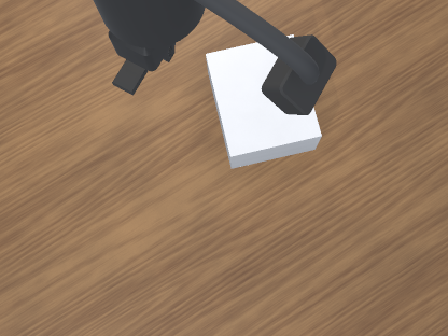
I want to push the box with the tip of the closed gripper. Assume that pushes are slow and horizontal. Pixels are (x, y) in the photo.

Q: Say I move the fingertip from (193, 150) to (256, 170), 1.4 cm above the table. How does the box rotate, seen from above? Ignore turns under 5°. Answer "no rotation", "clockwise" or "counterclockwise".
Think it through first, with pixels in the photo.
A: In the photo, it goes mostly right.
The center of mass is at (261, 102).
The push's line passes below the center of mass.
Pushing right, below the center of mass, turns it counterclockwise.
Answer: counterclockwise
